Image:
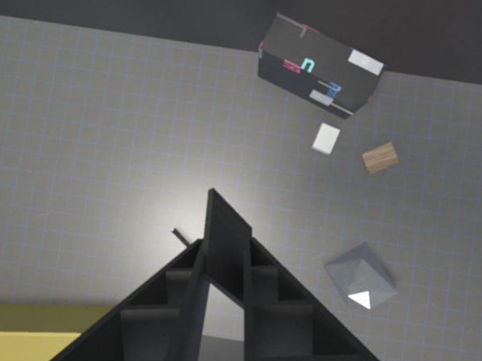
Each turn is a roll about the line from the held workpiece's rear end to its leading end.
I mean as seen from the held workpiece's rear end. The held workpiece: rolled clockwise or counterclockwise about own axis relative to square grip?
Counterclockwise
